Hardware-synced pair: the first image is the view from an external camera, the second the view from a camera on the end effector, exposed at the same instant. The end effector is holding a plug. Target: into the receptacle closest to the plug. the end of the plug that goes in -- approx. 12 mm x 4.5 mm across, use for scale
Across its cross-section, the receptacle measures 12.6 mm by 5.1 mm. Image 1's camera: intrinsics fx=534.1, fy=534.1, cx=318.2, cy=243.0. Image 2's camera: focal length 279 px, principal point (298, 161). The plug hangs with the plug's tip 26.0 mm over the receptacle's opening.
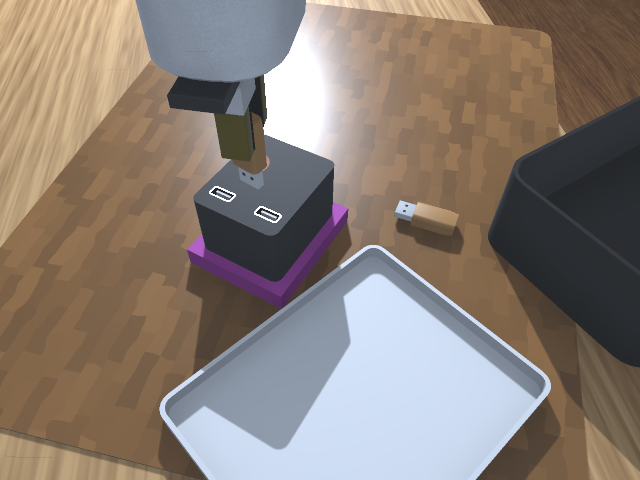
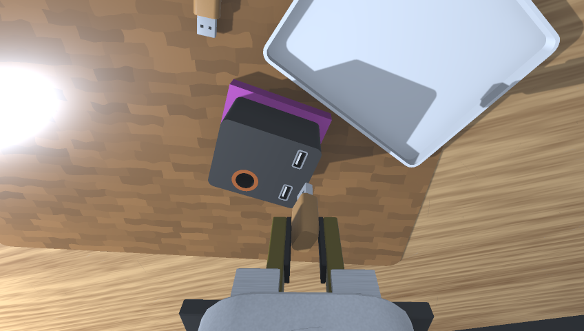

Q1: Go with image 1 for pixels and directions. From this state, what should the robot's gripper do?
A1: Turn the plug 6 degrees counterclockwise, as seen from its back end. Move the plug 6.3 mm right and 1.6 mm away from the camera. Then push it straight in.

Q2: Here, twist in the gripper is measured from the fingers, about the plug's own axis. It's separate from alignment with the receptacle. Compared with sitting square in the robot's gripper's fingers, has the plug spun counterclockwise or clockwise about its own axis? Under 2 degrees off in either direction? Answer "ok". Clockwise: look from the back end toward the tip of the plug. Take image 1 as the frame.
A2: clockwise
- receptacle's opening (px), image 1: (267, 214)
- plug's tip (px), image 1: (251, 182)
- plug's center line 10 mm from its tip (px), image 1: (250, 167)
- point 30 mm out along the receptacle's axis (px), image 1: (263, 172)
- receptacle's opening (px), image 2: (299, 159)
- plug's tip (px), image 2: (304, 190)
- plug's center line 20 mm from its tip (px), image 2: (304, 213)
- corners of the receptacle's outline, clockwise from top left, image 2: (299, 150), (306, 153), (300, 168), (293, 165)
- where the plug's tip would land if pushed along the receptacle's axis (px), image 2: (304, 166)
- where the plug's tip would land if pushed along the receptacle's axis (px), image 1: (256, 217)
